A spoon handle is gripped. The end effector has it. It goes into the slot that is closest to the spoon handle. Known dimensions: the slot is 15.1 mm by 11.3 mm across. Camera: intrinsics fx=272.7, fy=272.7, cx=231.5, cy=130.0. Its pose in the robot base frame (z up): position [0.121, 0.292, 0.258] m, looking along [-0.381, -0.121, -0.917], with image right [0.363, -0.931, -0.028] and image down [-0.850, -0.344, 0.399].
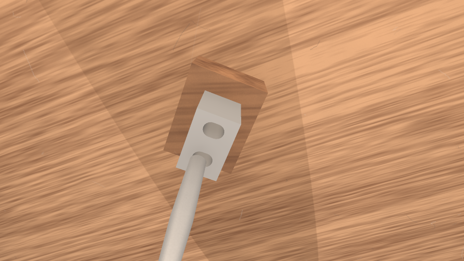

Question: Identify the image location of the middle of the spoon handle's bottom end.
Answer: [198, 158]
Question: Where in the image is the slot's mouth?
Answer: [202, 159]
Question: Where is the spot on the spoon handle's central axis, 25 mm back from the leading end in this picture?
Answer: [193, 177]
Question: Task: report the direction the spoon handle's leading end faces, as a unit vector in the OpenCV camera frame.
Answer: [0.03, -0.40, 0.92]
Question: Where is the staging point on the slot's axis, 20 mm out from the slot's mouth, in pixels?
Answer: [198, 174]
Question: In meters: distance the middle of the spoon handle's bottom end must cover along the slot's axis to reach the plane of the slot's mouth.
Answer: 0.0016 m
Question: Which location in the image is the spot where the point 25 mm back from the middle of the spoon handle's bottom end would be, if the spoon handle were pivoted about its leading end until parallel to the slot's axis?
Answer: [193, 177]
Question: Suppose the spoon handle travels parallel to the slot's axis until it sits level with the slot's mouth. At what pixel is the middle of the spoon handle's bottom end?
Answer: [199, 157]
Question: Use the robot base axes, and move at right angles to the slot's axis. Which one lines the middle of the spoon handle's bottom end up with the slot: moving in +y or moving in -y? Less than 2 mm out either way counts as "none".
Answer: -y
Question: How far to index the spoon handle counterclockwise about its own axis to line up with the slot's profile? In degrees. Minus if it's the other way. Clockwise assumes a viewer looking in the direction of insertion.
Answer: 0
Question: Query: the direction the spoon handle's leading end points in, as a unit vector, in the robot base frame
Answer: [0.00, 0.00, -1.00]
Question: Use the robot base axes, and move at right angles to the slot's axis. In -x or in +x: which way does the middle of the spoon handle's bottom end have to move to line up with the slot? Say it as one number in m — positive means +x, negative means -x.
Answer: -0.0007
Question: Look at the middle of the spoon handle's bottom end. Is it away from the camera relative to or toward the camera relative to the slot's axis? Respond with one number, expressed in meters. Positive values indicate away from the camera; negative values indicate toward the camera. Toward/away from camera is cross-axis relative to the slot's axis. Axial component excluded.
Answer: -0.0010
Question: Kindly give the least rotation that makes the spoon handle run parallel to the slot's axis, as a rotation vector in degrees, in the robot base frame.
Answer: [0, 0, 0]
